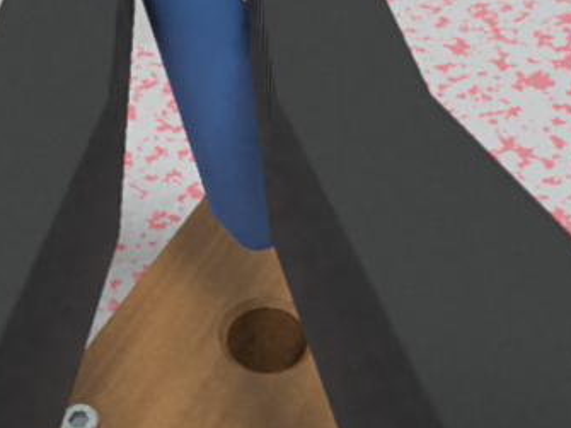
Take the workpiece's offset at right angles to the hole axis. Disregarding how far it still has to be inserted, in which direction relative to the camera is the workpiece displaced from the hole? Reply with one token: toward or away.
toward
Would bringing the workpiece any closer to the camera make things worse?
Yes
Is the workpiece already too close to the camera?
Yes
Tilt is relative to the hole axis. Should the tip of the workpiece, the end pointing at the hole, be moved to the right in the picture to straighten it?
No
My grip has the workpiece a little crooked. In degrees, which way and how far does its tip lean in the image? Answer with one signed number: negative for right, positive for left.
-8°
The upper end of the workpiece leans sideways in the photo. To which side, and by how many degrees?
Left, 8°
